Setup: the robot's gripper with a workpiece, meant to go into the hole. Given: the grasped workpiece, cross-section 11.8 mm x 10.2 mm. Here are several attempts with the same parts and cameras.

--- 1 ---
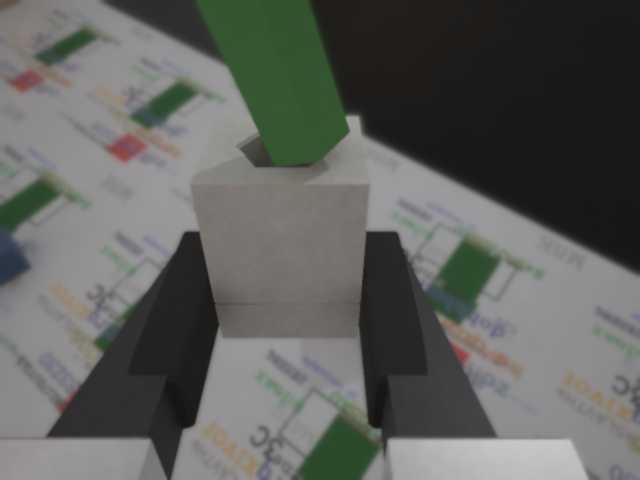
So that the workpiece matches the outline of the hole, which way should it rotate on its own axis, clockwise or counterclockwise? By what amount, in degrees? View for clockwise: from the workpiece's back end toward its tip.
Counterclockwise, 13 degrees

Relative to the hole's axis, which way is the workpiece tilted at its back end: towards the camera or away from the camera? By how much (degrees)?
Towards, 5 degrees

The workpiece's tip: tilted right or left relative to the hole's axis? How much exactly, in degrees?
Right, 18 degrees

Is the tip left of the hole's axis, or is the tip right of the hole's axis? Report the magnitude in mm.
Right, 2.9 mm

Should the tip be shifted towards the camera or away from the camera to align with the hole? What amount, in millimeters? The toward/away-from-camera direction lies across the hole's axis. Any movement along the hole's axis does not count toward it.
Away, 1.8 mm

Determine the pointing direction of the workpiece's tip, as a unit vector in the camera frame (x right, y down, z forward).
[0.31, 0.68, 0.67]

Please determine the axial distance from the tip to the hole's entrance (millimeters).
1.8 mm

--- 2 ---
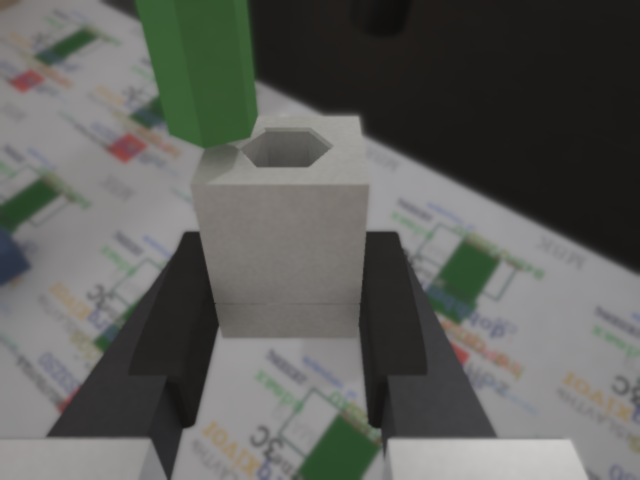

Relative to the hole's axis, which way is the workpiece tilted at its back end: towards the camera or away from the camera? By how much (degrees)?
Towards, 4 degrees

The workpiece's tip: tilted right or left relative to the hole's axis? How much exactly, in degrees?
Right, 1 degree

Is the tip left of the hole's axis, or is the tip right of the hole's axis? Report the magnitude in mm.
Left, 8.7 mm

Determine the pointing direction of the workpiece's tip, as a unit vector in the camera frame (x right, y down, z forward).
[0.00, 0.73, 0.68]

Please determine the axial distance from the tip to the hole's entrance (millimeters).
3.2 mm

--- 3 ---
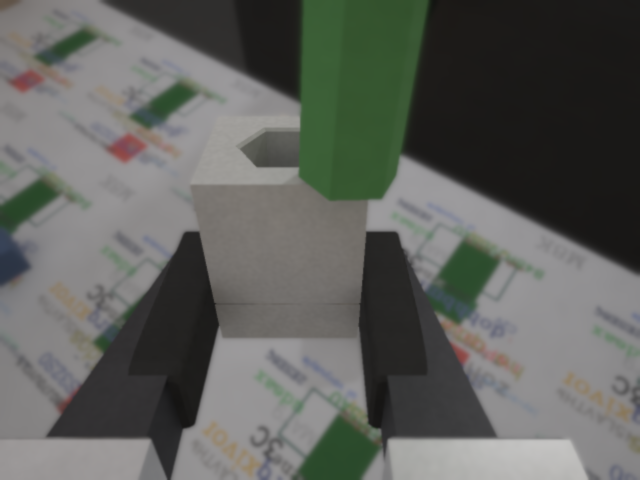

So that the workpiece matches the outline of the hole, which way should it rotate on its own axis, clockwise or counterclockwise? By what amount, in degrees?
Clockwise, 7 degrees

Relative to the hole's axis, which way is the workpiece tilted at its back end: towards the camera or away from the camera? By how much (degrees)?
0 degrees

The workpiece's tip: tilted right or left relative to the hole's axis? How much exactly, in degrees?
Left, 3 degrees

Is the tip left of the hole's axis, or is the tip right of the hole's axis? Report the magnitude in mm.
Right, 8.0 mm

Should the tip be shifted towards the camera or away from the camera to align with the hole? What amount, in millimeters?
Away, 8.7 mm

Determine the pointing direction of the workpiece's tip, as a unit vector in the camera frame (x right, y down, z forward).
[-0.05, 0.78, 0.62]

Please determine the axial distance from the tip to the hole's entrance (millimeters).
0.5 mm

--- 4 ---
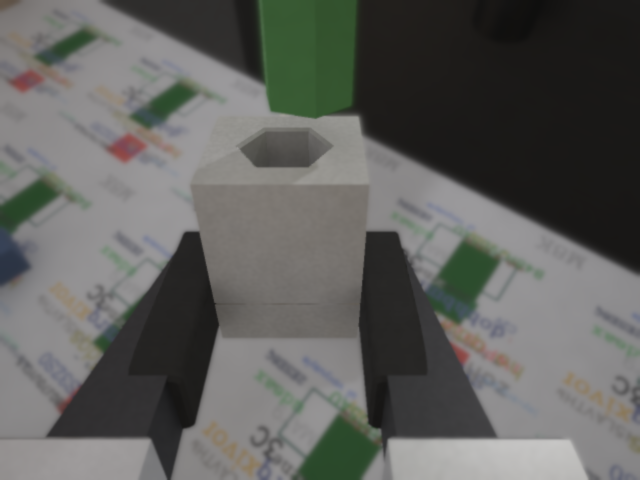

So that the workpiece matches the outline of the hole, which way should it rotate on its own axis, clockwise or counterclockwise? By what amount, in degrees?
Counterclockwise, 20 degrees

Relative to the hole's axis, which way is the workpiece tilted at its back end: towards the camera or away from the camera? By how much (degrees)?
0 degrees

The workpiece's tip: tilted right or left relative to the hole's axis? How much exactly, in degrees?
0 degrees

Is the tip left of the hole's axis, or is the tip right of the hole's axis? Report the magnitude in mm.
Right, 3.2 mm

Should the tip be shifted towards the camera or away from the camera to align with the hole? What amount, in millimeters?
Towards, 1.3 mm

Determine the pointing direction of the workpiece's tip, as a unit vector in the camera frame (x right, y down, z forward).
[0.00, 0.78, 0.63]

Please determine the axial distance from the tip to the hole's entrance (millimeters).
5.8 mm

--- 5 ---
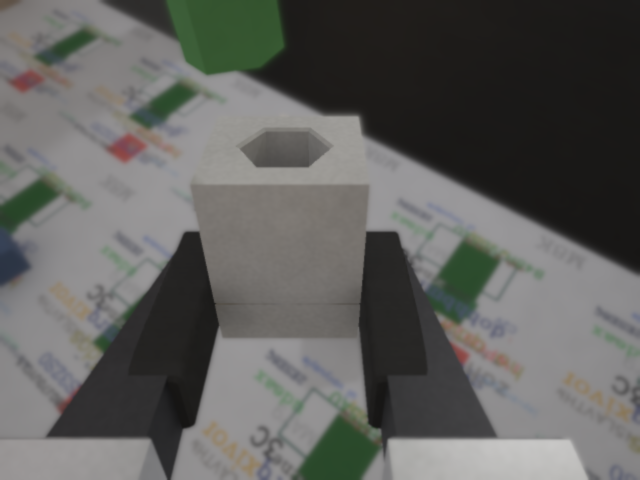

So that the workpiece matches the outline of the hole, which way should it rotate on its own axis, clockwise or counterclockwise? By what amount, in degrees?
Clockwise, 6 degrees

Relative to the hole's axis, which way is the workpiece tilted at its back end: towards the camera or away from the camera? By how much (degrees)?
Towards, 3 degrees

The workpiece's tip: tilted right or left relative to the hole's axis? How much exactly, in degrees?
Right, 7 degrees

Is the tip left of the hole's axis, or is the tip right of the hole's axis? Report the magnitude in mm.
Left, 5.2 mm

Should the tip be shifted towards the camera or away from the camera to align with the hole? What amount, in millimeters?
Towards, 0.9 mm

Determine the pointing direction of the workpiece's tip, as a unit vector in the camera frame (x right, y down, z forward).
[0.11, 0.73, 0.68]

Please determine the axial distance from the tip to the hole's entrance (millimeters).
11.7 mm

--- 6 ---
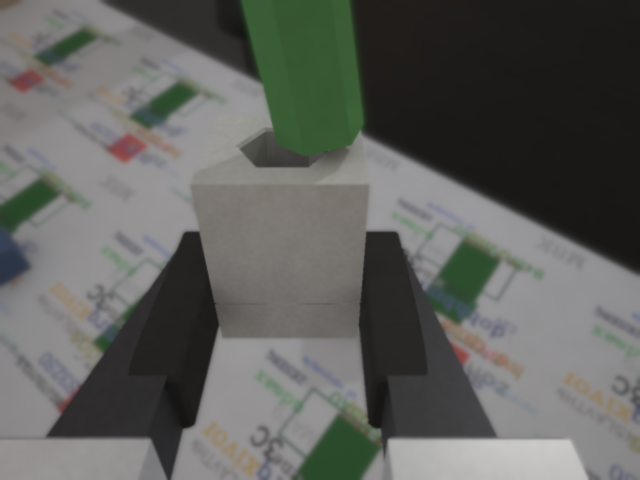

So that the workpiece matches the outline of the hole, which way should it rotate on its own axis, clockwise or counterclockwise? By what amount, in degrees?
Clockwise, 11 degrees

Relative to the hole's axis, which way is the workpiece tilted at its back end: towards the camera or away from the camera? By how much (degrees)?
Away, 1 degree

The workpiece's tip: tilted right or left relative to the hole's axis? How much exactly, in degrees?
Right, 10 degrees

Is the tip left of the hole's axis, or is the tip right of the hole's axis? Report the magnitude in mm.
Right, 4.8 mm

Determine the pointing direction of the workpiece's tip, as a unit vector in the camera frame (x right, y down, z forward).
[0.17, 0.78, 0.61]

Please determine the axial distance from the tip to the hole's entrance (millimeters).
1.7 mm
